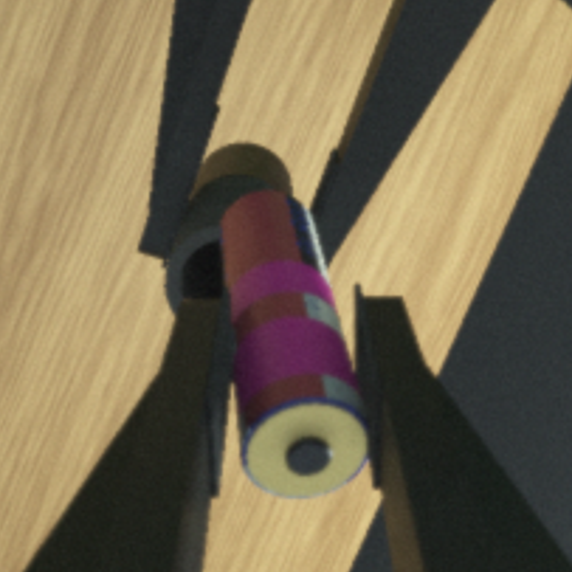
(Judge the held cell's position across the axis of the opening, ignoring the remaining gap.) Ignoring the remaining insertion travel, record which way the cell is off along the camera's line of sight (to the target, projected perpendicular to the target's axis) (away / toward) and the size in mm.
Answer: Toward, 12.2 mm
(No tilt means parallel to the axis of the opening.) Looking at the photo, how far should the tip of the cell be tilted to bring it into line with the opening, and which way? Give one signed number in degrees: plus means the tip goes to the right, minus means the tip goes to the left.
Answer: 7°
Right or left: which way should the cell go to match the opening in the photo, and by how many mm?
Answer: Left, 4.8 mm
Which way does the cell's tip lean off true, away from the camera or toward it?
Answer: Toward
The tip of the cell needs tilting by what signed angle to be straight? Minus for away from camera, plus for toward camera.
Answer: -9°
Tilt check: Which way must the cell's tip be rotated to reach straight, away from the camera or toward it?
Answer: The tip must be rotated 9° away from the camera.
